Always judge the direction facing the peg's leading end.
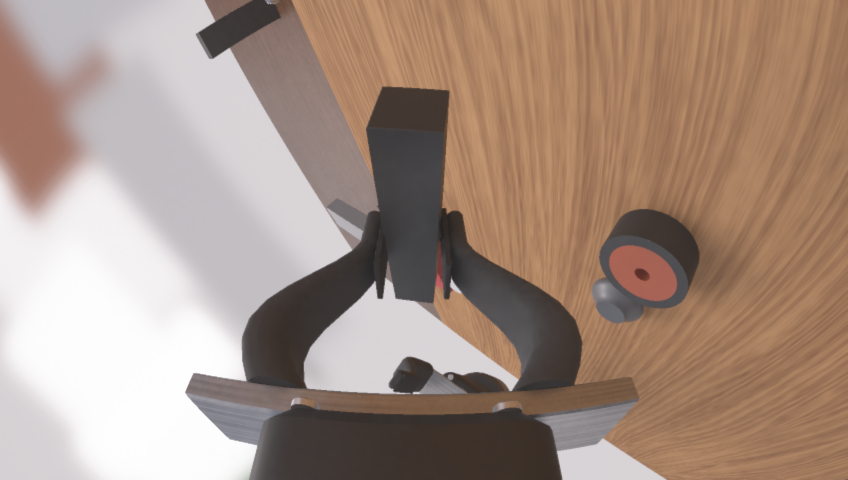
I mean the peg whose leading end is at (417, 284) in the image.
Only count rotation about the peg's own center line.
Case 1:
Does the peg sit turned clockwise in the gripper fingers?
no
